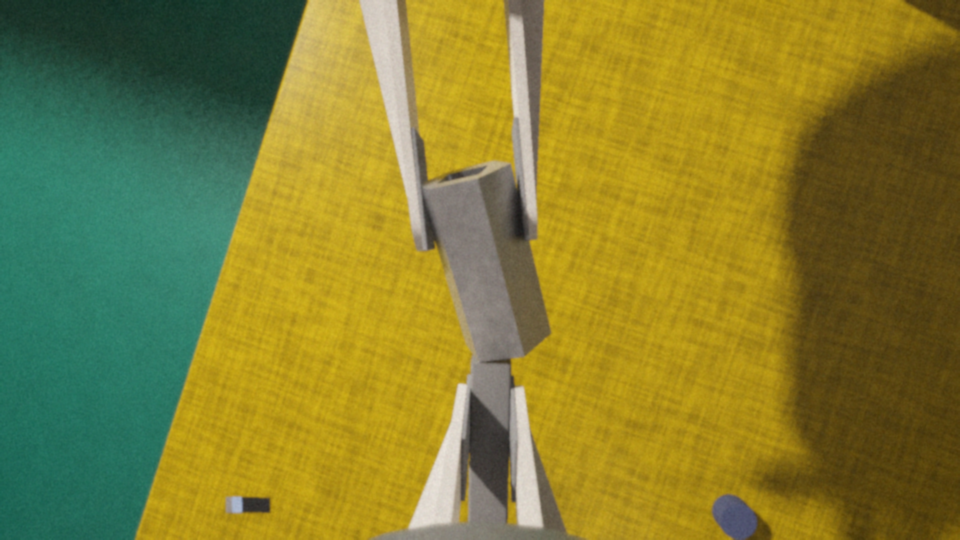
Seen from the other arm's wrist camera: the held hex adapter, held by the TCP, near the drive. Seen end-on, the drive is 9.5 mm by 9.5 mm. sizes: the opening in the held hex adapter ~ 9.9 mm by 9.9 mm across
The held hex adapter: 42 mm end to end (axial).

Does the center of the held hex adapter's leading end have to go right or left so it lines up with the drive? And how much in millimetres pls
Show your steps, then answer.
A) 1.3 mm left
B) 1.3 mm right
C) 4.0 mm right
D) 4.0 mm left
Leading end at (508, 339), drive at (491, 359)
Gap along the axis ≈ 4.0 mm
Pushed straight on, it lands at (507, 355)
Its miss has a component of 16.3 px right
Scale that way ≈ 4.07 px/mm
Offset = 16.3 / 4.07 = 4.0 mm
Answer: D
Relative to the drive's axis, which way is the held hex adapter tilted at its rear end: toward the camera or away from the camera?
toward
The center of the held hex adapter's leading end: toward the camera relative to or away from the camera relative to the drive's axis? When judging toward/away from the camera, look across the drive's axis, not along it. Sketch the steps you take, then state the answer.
Leading end at (508, 339), drive at (491, 359)
Gap along the axis ≈ 4.0 mm
Pushed straight on, it lands at (507, 355)
Its miss has a component of 3.8 px away from the camera
Scale that way ≈ 1.01 px/mm
Offset = 3.8 / 1.01 = 3.8 mm
Answer: away
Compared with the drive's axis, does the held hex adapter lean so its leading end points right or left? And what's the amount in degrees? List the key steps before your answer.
Leading end at (508, 339)
30 mm back along its center line: (477, 226)
If it were straight, that would be at (511, 218)
The difference has a component of 33.0 px left
At about 4.22 px/mm, that's 33.0 / 4.22 = 7.8 mm
Its rear end leans asin(7.8 / 30) = 15° that way, so its leading end points right
Answer: right, 15 degrees
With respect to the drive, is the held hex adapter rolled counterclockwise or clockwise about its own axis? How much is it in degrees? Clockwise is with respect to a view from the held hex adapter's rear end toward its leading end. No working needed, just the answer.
clockwise, 12 degrees
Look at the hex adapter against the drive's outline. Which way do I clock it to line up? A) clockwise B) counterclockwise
B
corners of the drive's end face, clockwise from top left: (472, 353), (510, 354), (511, 364), (470, 363)
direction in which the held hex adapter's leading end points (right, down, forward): [0.25, 0.91, 0.32]
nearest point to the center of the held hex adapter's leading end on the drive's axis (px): (491, 342)
